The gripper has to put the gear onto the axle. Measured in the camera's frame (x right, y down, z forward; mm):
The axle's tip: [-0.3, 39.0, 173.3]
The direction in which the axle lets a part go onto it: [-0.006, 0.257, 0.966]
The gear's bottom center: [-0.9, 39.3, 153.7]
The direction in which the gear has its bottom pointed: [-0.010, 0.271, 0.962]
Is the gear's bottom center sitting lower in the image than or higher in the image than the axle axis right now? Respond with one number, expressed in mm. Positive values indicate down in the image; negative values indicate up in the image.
+5.3
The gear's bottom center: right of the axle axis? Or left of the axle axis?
Left
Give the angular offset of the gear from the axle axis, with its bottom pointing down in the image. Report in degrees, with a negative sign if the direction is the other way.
+0.8
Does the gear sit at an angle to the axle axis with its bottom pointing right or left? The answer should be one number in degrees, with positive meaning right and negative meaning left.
-0.2
